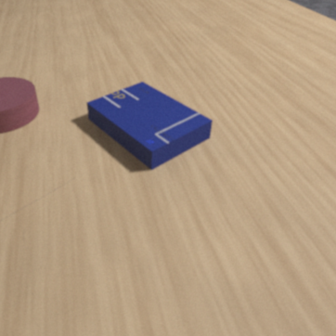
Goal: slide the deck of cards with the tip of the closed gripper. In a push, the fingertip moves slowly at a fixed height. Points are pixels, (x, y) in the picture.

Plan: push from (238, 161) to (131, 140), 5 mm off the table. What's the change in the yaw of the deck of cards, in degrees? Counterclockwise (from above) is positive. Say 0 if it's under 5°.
-26
